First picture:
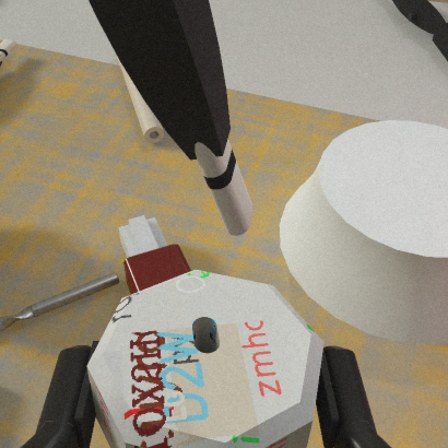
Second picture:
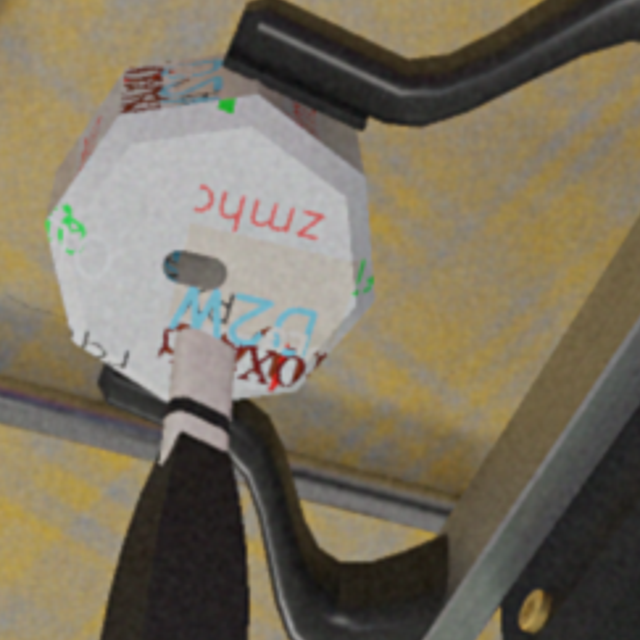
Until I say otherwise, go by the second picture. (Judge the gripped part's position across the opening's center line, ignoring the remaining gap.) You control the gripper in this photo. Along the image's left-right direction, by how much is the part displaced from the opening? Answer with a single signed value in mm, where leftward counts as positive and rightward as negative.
-1.3 mm
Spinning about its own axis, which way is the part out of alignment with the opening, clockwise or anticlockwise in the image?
It's out clockwise.
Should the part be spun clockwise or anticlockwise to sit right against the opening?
anticlockwise
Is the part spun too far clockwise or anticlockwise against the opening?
clockwise
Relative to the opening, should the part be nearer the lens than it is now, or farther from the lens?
Farther
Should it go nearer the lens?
No
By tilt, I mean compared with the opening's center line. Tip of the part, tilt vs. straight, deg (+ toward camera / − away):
19°
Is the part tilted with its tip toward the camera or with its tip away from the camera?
It's tilted 19° with its tip toward the camera.
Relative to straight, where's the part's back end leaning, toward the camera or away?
It's leaning away from the camera.
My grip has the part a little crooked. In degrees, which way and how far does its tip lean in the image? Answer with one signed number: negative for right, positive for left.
-4°
